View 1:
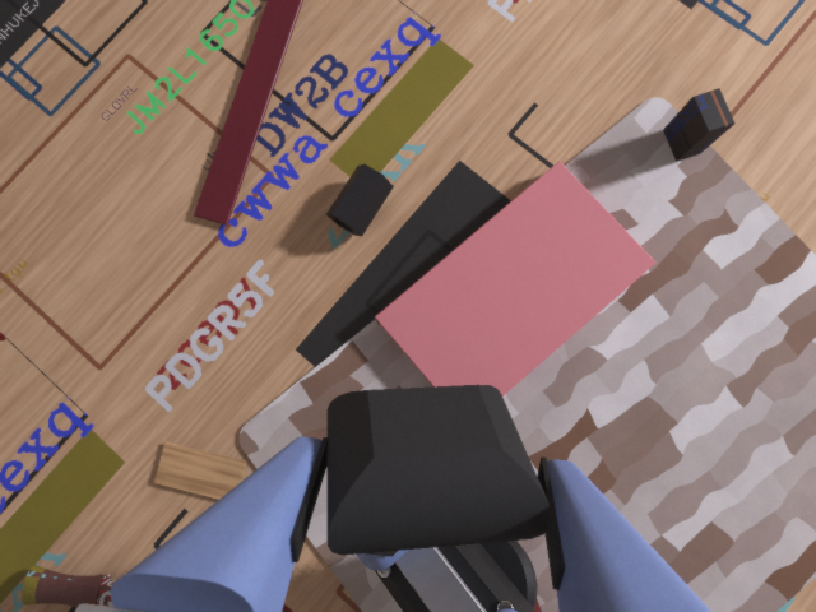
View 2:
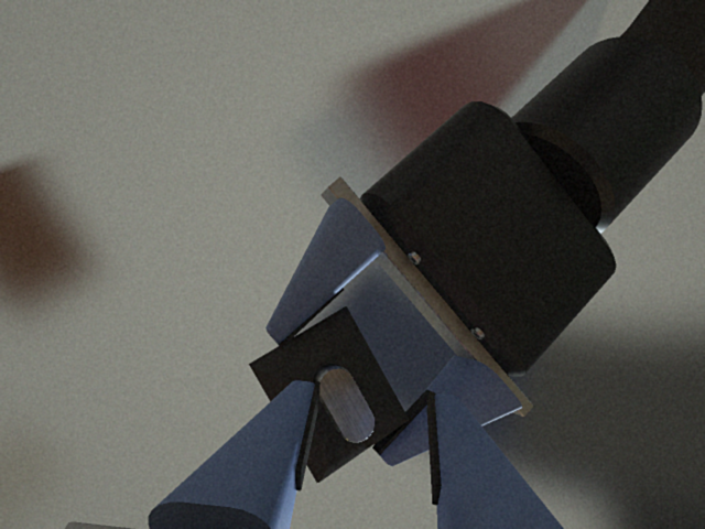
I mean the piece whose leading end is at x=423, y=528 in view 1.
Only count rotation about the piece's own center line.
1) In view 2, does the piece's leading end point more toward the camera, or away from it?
Toward

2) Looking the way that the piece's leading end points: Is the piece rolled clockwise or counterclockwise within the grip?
Counterclockwise

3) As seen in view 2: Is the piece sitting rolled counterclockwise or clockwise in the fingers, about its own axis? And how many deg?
Clockwise, 12°

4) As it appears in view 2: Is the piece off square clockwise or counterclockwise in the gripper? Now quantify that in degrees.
Clockwise, 12°

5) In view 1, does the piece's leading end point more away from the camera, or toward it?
Away

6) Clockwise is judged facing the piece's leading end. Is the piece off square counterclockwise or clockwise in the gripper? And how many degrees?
Clockwise, 12°
